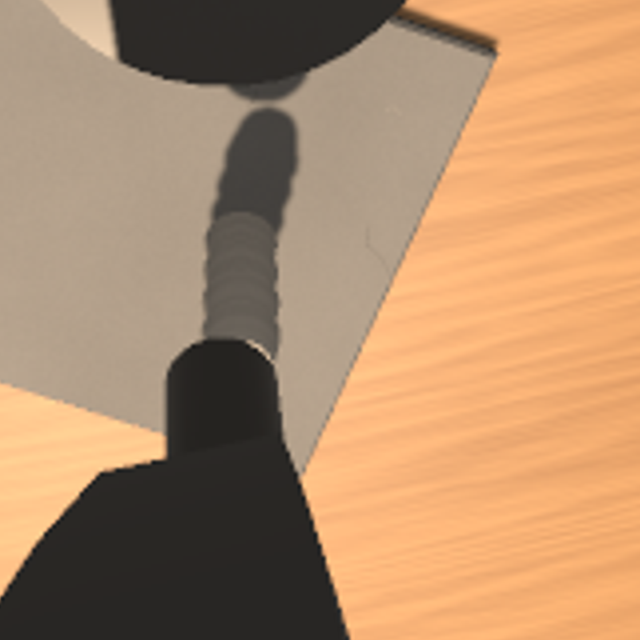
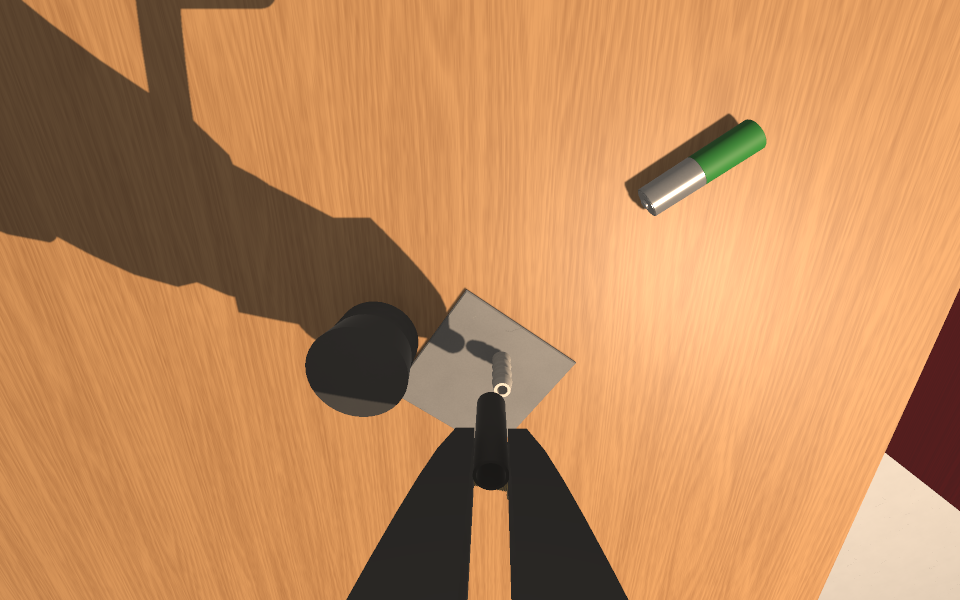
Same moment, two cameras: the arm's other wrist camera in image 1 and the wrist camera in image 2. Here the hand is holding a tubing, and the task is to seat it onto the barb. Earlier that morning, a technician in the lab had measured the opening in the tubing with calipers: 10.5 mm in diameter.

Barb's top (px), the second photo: (502, 390)
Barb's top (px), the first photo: (240, 369)
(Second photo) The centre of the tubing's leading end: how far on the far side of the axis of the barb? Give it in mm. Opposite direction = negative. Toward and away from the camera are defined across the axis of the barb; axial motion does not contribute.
0.7
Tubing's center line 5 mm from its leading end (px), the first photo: (222, 411)
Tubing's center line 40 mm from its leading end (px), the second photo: (491, 466)
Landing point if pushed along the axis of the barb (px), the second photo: (491, 391)
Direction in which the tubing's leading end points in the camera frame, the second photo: [0.03, -0.31, 0.95]
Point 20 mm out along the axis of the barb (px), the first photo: (239, 478)
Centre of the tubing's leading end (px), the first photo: (221, 384)
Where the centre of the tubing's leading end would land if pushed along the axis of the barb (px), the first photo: (222, 334)
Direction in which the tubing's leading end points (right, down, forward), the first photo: [-0.01, -0.35, 0.93]
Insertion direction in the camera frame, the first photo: [0.04, -0.36, 0.93]
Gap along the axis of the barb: 9.9 mm
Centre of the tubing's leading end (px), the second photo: (491, 403)
